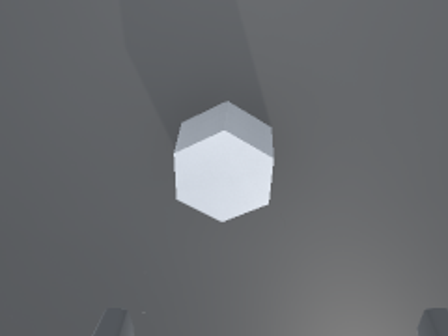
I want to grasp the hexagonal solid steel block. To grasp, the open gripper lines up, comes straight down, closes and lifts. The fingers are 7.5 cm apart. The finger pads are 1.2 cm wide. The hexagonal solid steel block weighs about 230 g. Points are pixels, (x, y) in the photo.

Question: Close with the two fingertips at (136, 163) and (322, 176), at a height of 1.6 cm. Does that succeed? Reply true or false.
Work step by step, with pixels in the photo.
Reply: Way in: clear.
The fingers overlap it by 0.8 cm from their tips.
Width at the pads: 3.7 cm
Once gripped, the pads press on it head-on.
Weight: about 230 g
Center of mass: (224, 162), 0.0 cm horizontally from the middle of where it's gripped
The pads can hold that.
Answer: true
